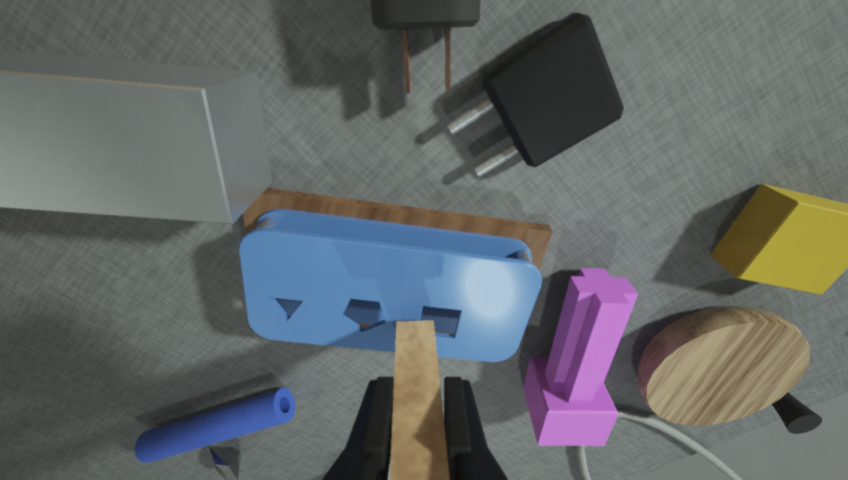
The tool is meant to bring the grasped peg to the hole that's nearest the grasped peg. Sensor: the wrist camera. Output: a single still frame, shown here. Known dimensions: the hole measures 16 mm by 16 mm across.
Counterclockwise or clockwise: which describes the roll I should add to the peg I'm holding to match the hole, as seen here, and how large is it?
Clockwise, 8°.
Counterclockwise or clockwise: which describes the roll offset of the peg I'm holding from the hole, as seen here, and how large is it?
Counterclockwise, 8°.
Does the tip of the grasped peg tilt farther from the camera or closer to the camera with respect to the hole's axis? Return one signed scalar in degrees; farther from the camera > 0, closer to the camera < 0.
4
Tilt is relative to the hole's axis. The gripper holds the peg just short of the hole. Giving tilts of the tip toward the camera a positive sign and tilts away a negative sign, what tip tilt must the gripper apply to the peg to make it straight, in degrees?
+4°
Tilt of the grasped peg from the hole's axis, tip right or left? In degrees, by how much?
3° left
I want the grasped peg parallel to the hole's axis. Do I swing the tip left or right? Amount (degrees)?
3° right
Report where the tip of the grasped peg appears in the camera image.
[415, 335]
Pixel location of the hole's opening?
[439, 323]
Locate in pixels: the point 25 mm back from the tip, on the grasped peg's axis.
[416, 383]
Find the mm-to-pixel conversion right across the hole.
2.4
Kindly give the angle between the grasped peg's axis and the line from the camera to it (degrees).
40
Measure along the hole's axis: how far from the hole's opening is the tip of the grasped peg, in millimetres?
6.0 mm
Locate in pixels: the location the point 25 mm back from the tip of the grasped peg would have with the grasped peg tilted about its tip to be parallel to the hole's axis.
[413, 387]
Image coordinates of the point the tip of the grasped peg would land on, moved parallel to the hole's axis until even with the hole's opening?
[415, 325]
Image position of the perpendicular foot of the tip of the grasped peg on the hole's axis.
[439, 333]
